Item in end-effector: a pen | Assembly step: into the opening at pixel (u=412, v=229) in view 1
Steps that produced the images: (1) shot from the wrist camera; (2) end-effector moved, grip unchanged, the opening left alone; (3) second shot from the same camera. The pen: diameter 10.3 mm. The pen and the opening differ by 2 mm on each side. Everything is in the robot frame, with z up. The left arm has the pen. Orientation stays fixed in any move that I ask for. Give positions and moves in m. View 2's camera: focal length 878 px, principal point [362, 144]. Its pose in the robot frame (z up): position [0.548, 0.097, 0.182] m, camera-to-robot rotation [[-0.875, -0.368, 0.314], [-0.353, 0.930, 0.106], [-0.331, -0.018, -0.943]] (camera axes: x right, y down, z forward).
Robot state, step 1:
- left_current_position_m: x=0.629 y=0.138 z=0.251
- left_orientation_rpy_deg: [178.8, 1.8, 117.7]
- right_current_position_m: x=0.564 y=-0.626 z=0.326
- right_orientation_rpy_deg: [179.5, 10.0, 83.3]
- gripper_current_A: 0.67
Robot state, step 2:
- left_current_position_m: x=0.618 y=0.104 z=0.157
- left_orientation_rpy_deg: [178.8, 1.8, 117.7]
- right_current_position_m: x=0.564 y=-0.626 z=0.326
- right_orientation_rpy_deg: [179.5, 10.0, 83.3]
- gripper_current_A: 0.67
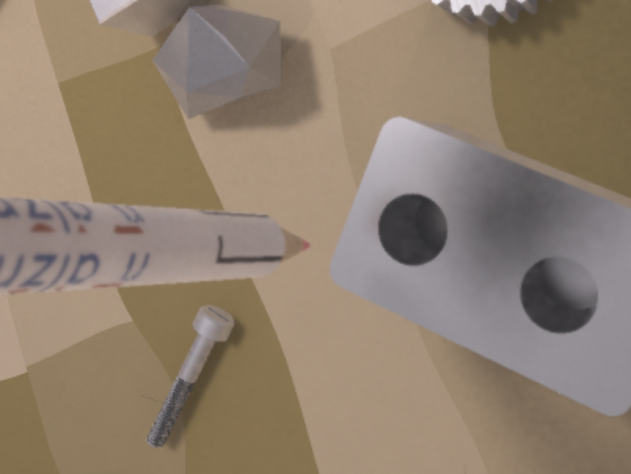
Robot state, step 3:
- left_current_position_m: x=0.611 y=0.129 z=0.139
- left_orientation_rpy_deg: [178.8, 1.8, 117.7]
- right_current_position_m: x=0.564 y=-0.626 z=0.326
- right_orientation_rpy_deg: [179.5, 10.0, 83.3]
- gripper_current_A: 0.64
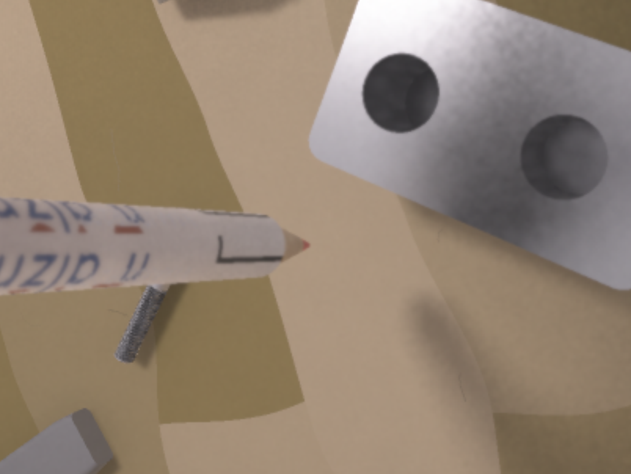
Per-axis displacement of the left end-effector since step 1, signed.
x=-0.018 y=-0.009 z=-0.112
